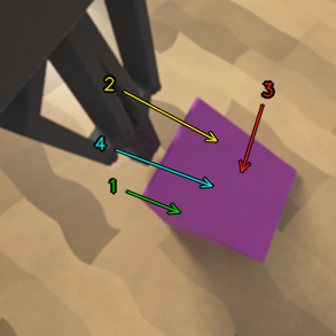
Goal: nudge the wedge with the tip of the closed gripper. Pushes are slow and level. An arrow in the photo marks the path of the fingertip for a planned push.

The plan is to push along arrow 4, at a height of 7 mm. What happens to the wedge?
It slides along with almost no turn.
